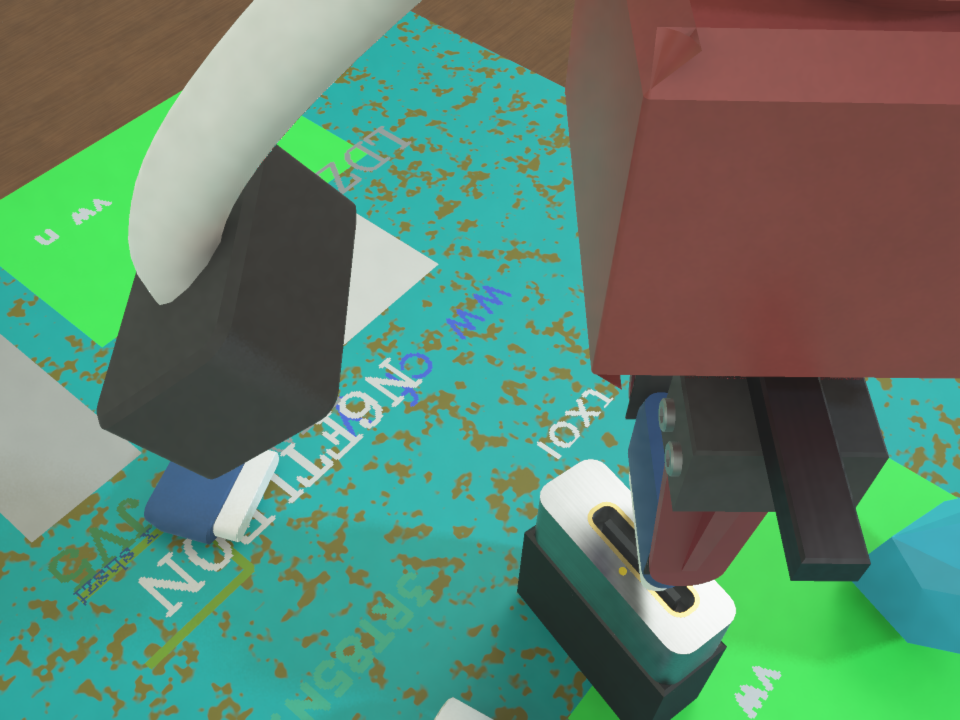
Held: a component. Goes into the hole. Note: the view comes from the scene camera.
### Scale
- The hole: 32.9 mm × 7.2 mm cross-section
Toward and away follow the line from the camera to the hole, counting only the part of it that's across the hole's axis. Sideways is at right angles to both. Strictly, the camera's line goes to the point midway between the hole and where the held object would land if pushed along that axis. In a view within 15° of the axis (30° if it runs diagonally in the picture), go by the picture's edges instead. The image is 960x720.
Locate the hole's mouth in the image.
[642, 557]
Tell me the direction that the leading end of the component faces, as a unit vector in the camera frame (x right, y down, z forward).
[-0.02, 0.62, 0.79]
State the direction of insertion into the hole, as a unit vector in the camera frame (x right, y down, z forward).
[-0.02, 0.62, 0.79]
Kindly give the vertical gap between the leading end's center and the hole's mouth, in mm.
10 mm
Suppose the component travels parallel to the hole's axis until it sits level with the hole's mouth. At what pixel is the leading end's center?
[641, 548]
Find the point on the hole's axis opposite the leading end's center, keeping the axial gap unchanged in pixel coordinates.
[649, 537]
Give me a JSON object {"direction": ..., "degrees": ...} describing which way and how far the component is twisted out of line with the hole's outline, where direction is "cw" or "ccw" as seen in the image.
{"direction": "cw", "degrees": 36}
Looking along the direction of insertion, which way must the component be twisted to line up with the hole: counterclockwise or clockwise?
counterclockwise
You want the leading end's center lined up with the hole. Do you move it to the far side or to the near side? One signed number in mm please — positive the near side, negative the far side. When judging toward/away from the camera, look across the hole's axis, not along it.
+2
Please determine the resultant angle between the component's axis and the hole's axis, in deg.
0°
